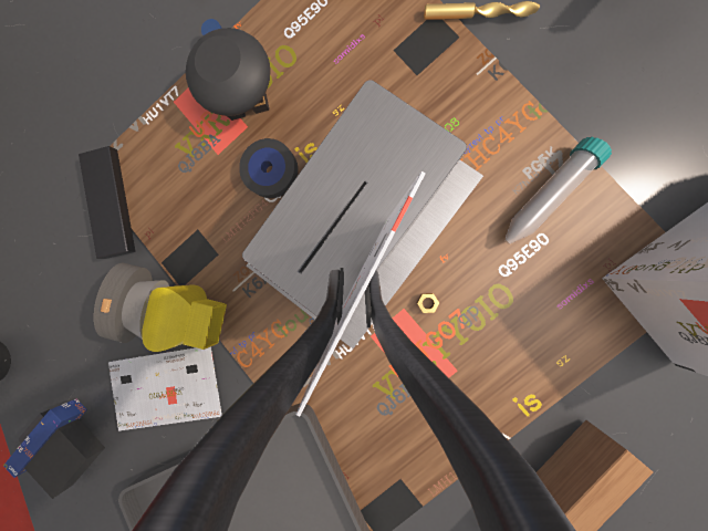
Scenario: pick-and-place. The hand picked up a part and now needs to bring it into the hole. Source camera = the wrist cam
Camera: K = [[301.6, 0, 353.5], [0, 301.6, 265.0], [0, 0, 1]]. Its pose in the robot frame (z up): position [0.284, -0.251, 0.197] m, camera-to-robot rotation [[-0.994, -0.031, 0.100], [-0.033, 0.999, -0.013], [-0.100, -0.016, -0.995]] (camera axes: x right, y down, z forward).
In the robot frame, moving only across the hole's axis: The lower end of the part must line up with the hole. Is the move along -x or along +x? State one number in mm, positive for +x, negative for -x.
15
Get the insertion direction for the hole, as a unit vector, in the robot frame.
[0.00, 0.00, -1.00]
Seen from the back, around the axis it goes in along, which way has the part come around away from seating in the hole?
Counterclockwise
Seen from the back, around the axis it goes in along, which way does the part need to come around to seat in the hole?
Clockwise
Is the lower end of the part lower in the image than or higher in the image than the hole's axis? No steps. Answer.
lower
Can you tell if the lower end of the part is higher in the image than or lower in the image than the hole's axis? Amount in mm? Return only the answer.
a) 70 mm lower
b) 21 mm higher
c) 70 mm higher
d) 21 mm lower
d
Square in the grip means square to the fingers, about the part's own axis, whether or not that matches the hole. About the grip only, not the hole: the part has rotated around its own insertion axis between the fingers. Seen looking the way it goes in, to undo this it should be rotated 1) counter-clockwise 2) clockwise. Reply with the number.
1
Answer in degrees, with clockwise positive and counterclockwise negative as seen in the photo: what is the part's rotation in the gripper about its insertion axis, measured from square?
+27°
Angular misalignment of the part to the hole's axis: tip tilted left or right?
left
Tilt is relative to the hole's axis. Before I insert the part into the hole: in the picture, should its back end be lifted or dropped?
Lifted
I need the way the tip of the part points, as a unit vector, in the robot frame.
[0.07, -0.05, -1.00]
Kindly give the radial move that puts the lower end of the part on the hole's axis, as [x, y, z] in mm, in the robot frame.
[15.1, -20.8, 0.0]
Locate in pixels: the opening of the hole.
(332, 227)
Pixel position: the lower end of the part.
(361, 271)
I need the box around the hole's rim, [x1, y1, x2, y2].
[299, 182, 366, 271]
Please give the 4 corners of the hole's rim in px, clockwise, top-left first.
(363, 182), (366, 183), (301, 271), (299, 270)
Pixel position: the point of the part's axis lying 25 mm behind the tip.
(361, 274)
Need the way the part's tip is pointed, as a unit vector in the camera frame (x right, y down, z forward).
[0.03, -0.04, 1.00]
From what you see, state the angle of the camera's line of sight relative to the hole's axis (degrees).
13°
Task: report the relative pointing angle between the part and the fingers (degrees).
25°
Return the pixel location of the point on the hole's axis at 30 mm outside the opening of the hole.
(319, 216)
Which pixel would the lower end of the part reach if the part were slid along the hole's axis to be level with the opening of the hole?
(361, 271)
